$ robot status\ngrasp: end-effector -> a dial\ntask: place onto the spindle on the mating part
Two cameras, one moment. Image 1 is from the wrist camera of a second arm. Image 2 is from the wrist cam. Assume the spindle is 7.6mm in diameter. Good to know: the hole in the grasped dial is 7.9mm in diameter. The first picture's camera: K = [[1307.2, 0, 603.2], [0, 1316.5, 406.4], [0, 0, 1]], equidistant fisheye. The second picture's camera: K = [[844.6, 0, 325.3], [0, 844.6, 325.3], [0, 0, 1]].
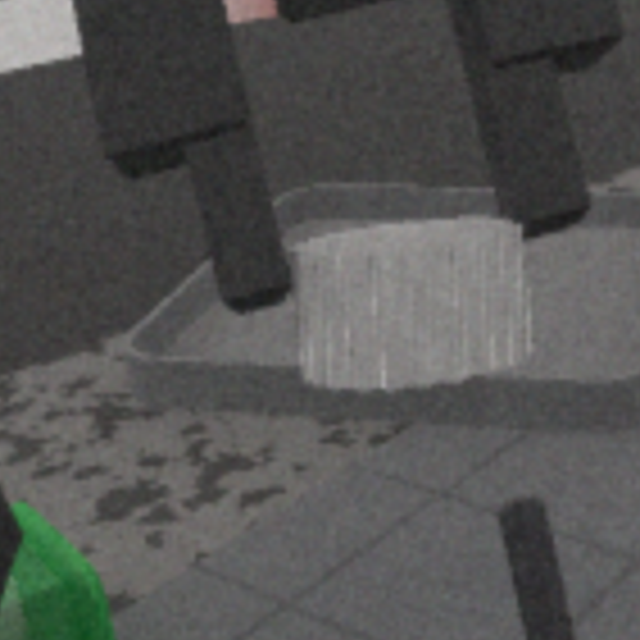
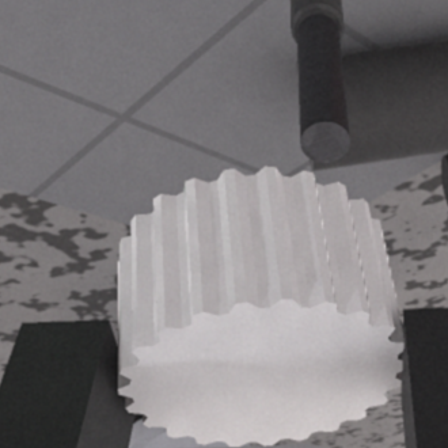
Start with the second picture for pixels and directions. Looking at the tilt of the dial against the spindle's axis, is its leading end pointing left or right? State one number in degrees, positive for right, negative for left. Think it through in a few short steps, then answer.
Leading end at [253, 259]
10 mm back along its center line: [260, 322]
If it were straight, that would be at [252, 316]
The difference has a component of 7.5 px right
At about 8.04 px/mm, that's 7.5 / 8.04 = 0.9 mm
Its back end leans asin(0.9 / 10) = 5° that way, so its leading end points left
Answer: -5

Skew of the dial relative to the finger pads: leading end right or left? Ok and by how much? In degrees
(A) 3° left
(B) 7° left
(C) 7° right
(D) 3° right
B

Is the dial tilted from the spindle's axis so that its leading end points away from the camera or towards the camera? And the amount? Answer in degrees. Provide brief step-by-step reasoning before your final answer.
If it were straight, the dial would be seen about 44° from end-on
It's seen about 52° from end-on
Its back end leans 52 - 44 = 8° away from the camera, so its leading end points towards the camera
Answer: towards, 8°

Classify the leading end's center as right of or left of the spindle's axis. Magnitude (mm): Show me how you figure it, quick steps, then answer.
Leading end at [253, 259], spindle at [325, 148]
Gap along the axis ≈ 23.9 mm
Pushed straight on, it lands at [256, 149]
Its miss has a component of 69.4 px left
Scale that way ≈ 6.64 px/mm
Offset = 69.4 / 6.64 = 10.5 mm
Answer: left, 10.5 mm
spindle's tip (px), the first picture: [519, 499]
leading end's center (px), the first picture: [417, 360]
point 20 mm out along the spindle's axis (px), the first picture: [491, 370]
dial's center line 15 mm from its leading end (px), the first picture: [406, 260]
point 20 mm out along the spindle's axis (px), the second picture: [331, 238]
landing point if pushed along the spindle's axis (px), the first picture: [452, 515]

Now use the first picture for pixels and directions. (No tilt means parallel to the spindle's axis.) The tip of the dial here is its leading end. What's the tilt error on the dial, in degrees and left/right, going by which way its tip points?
6° left

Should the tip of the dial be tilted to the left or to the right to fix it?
The tip should be tilted to the right.

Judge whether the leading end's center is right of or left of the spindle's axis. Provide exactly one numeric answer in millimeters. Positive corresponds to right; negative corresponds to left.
-10.4
